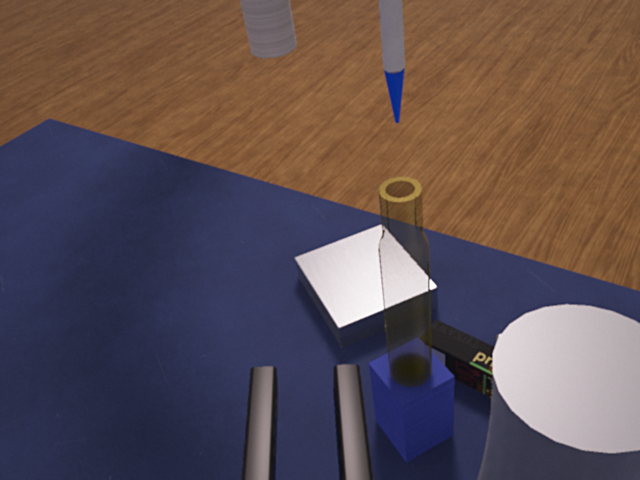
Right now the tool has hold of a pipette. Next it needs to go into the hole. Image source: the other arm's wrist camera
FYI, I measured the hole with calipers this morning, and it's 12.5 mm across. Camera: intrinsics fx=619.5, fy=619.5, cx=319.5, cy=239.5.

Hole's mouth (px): x=400, y=189
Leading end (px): x=397, y=122
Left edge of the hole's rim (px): x=385, y=190
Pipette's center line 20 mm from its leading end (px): x=394, y=74
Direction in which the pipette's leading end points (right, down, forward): [0.13, 0.76, 0.63]
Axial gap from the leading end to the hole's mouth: 32.7 mm
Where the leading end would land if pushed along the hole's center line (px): x=401, y=190
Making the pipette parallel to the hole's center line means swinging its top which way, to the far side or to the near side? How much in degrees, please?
0°
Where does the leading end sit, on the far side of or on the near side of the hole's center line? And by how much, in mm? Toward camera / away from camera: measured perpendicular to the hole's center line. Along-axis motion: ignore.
1.1 mm to the near side
